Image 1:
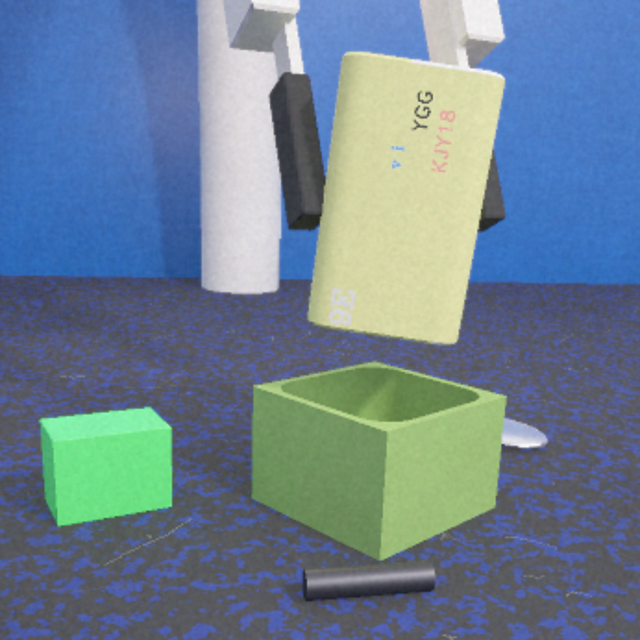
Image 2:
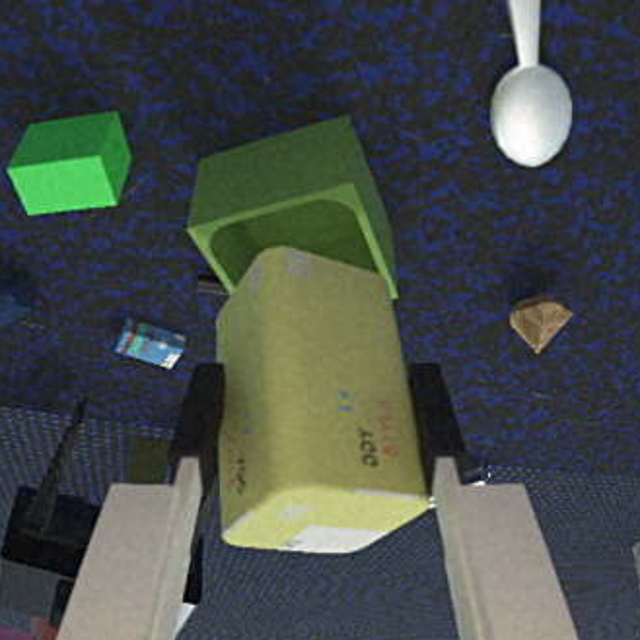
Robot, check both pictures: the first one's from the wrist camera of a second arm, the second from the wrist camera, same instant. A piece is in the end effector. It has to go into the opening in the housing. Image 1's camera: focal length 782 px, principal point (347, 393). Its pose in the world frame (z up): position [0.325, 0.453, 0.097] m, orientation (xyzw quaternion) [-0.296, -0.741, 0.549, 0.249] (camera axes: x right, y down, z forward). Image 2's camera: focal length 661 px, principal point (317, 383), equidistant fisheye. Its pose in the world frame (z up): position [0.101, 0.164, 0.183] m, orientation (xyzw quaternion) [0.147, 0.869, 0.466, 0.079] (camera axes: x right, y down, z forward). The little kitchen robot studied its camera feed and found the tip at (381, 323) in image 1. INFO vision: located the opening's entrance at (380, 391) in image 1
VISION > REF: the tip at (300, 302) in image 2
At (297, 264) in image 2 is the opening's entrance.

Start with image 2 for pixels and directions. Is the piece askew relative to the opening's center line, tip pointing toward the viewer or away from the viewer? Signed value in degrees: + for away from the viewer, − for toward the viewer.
-1.7
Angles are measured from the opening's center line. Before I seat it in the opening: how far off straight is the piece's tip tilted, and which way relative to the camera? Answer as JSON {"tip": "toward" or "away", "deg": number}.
{"tip": "toward", "deg": 1.7}
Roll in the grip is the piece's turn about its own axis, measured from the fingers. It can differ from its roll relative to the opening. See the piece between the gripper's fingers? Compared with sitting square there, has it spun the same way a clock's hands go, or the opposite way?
It has spun the same way as a clock's hands, by 28.8°.
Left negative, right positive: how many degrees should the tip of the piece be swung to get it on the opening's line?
5.5°
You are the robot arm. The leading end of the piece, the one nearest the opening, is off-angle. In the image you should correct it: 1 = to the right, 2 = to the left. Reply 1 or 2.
1
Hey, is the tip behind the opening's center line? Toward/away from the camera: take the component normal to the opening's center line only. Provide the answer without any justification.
No
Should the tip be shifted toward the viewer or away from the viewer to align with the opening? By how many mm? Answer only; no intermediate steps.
Away, 4 mm
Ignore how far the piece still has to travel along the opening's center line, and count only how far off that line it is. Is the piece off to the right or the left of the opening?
It's off to the right.
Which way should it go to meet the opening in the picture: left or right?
Left
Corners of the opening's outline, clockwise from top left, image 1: (266, 386), (375, 364), (493, 395), (386, 427)
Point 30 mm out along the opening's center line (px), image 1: (386, 289)
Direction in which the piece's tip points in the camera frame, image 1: [-0.14, 0.96, 0.26]
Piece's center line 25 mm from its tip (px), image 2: (307, 373)
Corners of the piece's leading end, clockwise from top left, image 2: (268, 241), (393, 279), (326, 352), (212, 326)
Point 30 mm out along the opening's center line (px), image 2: (295, 338)
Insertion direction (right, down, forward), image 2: [0.00, -0.83, 0.55]
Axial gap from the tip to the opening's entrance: 19 mm
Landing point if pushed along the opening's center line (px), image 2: (301, 256)
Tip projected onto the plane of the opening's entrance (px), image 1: (378, 387)
